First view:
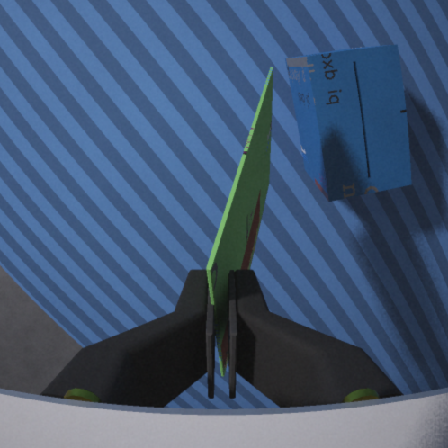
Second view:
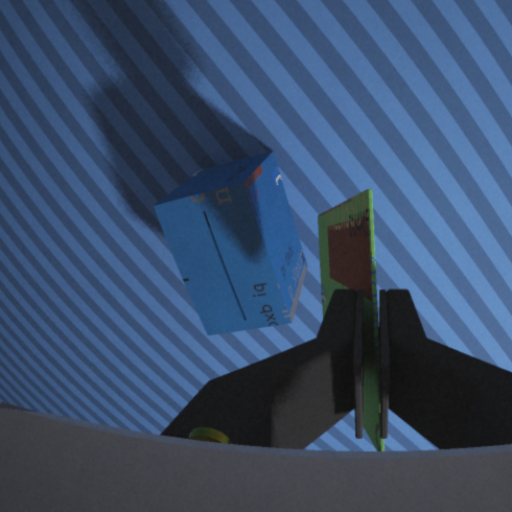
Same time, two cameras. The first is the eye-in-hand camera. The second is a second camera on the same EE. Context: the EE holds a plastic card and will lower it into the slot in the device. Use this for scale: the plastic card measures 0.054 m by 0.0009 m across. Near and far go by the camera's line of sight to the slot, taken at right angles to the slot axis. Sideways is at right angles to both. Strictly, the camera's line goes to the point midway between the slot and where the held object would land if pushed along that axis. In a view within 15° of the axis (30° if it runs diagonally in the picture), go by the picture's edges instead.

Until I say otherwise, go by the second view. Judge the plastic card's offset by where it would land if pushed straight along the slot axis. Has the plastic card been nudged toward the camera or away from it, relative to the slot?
Toward it

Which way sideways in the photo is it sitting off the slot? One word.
right

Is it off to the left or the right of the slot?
right

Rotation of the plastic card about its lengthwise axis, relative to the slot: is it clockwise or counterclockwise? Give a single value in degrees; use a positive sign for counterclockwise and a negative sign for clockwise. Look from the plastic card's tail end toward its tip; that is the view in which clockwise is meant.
-12.5

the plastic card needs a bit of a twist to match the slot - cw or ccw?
ccw

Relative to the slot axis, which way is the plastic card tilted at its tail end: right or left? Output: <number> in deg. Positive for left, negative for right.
-1.9

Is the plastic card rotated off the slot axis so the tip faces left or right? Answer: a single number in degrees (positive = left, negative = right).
1.9

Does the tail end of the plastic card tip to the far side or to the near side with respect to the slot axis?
near side
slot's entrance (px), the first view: (363, 121)
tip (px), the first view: (270, 130)
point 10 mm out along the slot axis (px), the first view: (371, 125)
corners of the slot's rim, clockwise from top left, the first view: (353, 64), (356, 63), (370, 176), (368, 176)
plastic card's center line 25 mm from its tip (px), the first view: (260, 171)
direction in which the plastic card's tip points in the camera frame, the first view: [0.23, -0.70, 0.67]
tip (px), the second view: (322, 287)
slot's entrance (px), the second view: (224, 268)
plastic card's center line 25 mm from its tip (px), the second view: (331, 294)
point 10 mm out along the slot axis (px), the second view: (217, 279)
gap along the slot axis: 19 mm
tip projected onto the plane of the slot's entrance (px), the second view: (326, 264)
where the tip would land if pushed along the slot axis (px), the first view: (264, 123)
